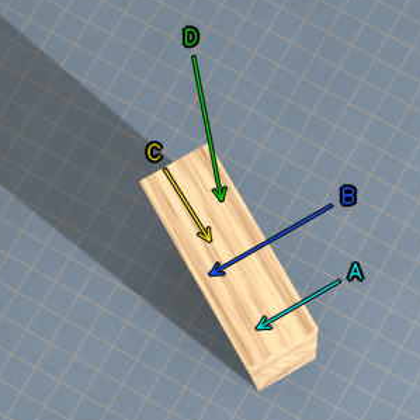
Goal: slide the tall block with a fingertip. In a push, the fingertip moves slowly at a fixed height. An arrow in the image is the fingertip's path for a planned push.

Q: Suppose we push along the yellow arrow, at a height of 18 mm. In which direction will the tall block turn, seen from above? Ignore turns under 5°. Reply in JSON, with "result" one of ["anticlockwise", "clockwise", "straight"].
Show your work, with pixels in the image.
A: The push goes from (164, 169) to (209, 240).
In the image, it goes mostly down.
The center of mass is at (236, 278). Projected to the push's height, it's at (240, 291).
The push's line passes through the center of mass.
Pushing down, through the center of mass, slides it with almost no turn.
Answer: {"result": "straight"}
